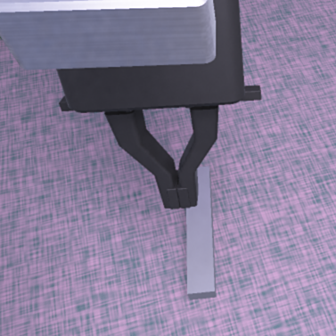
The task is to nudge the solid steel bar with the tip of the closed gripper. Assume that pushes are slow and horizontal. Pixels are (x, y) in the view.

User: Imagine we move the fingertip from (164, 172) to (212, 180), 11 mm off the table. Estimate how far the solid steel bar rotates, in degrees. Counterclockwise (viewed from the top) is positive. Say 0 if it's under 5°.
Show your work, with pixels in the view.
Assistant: In the view, it goes mostly right.
The center of mass is at (200, 228).
The push's line passes above the center of mass.
Pushing right, above the center of mass, turns it clockwise.
Answer: -25
